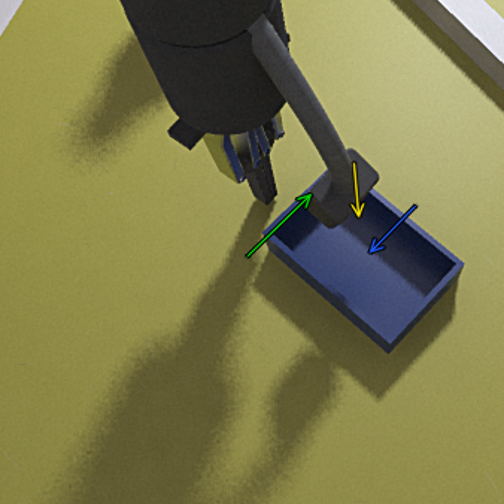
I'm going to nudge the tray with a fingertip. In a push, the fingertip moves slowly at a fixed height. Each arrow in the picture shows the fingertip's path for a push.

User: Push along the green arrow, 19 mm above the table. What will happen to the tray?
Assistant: It slides, and turns clockwise by about 30° (seen from above).
